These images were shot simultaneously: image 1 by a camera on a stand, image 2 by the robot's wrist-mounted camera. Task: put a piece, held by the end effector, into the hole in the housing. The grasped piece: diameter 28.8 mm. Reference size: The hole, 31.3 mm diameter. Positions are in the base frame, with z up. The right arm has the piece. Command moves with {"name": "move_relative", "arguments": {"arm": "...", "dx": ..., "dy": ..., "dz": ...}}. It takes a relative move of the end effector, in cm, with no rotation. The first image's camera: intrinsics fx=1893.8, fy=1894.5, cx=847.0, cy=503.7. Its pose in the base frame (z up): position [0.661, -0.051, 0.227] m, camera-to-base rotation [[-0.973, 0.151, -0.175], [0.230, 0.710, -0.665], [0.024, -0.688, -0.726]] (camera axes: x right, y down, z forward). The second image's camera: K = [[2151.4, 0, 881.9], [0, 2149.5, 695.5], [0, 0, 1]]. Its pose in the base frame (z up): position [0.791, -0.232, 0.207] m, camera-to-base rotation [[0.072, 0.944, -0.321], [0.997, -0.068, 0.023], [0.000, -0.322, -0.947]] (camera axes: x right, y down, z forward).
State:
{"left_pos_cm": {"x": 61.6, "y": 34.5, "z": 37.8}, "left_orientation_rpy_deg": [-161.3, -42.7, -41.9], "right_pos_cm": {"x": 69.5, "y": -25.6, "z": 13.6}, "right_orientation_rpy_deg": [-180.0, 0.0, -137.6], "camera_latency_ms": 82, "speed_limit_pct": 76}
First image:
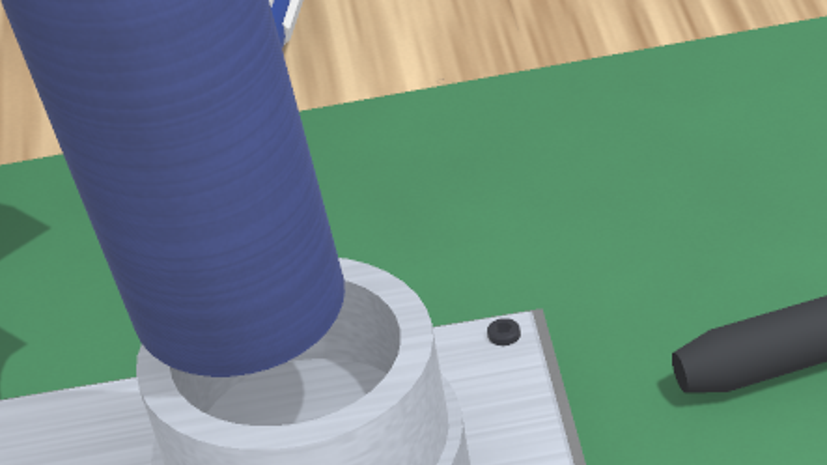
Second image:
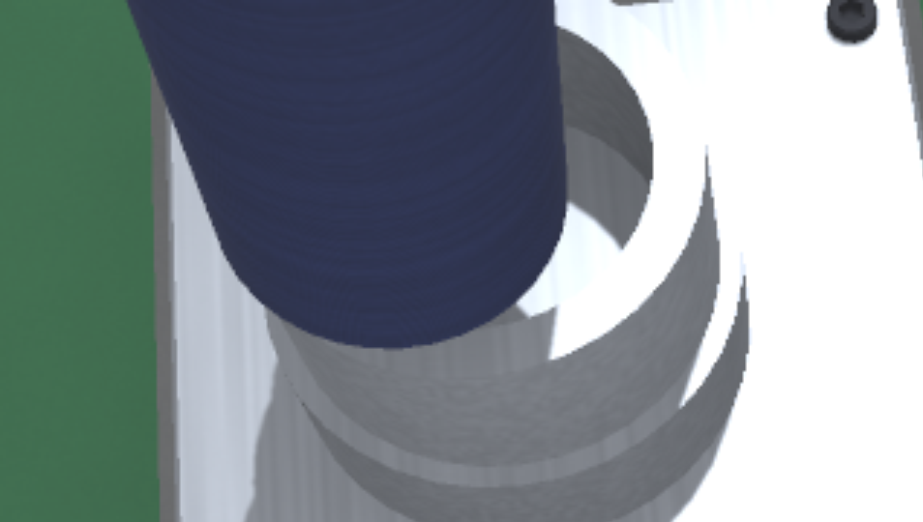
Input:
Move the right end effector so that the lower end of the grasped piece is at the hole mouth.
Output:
{"name": "move_relative", "arguments": {"arm": "right", "dx": -0.5, "dy": 0.6, "dz": -0.5}}
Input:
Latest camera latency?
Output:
82 ms
